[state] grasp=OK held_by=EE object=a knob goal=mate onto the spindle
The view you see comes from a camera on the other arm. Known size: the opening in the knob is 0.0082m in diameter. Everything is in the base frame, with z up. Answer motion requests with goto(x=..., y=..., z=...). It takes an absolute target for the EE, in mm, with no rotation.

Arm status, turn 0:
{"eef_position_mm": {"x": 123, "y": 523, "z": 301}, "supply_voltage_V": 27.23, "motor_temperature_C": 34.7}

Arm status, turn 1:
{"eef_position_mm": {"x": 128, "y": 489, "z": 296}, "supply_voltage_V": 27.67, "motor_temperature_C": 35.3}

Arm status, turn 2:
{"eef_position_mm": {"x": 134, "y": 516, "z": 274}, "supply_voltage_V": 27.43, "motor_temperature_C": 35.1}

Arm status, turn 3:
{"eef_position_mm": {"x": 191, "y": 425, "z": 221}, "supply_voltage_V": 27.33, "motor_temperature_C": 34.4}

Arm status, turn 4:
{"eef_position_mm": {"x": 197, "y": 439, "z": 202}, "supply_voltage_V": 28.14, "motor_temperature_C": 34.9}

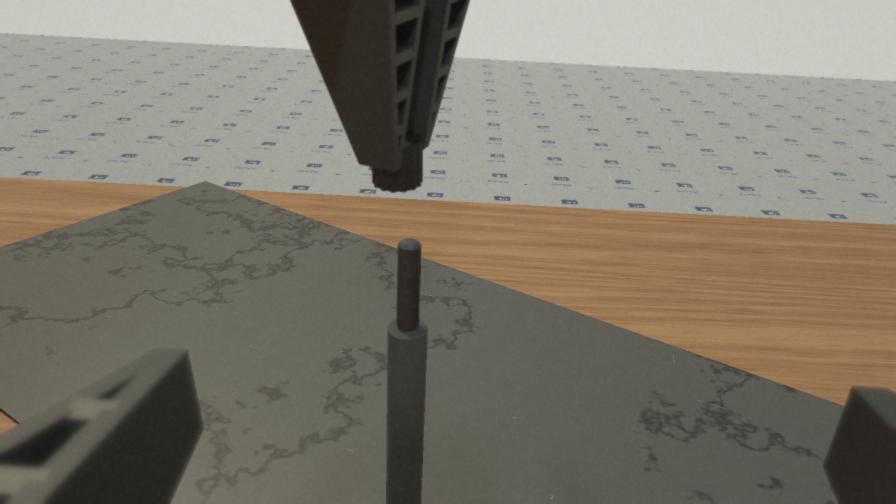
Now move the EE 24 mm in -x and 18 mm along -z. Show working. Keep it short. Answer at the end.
Now at {"x": 197, "y": 439, "z": 202}
Move by {"x": -24, "y": 0, "z": -18}
x: 197 - 24 = 173
y: 439 + 0 = 439
z: 202 - 18 = 184
So: goto(x=173, y=439, z=184)
